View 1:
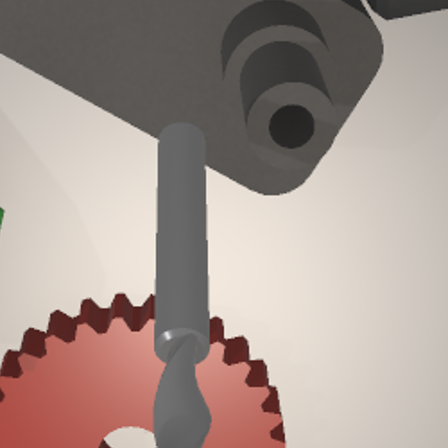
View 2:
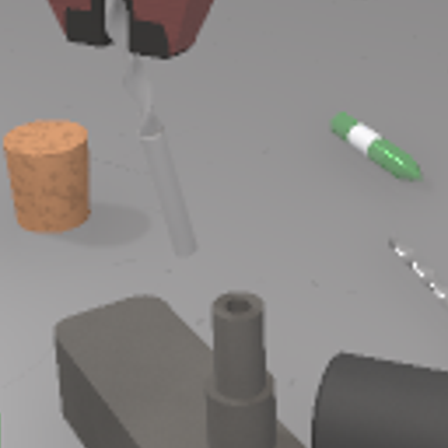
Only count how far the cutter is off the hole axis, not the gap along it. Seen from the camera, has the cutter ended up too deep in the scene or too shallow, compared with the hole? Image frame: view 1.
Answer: Too shallow
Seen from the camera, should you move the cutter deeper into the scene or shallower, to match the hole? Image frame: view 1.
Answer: Deeper
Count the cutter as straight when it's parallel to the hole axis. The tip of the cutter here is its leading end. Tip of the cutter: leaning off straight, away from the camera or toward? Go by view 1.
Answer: Toward
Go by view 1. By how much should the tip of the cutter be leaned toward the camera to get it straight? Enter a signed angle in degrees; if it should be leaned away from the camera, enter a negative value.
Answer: -18°
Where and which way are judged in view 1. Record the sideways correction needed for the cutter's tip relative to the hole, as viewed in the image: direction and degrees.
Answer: Left, 2°
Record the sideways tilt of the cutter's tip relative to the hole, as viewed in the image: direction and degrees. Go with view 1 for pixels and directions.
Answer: Right, 2°
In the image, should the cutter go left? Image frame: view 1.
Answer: No
